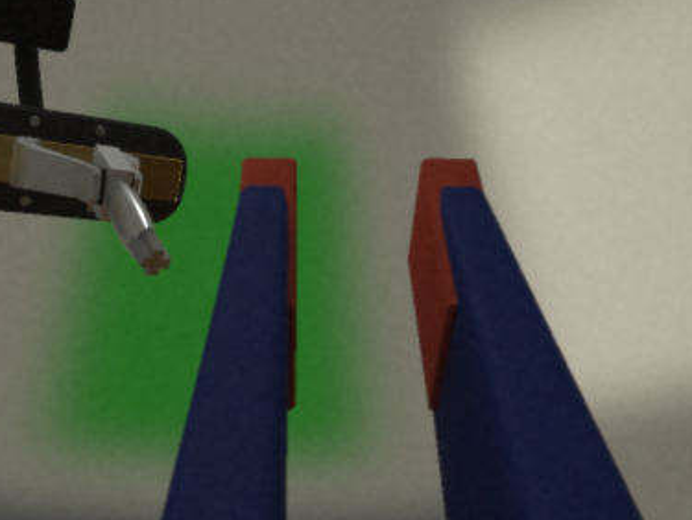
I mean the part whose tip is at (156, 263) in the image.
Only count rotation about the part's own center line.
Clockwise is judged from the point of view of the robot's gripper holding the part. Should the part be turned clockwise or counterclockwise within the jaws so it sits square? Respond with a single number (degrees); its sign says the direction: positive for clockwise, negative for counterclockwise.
0
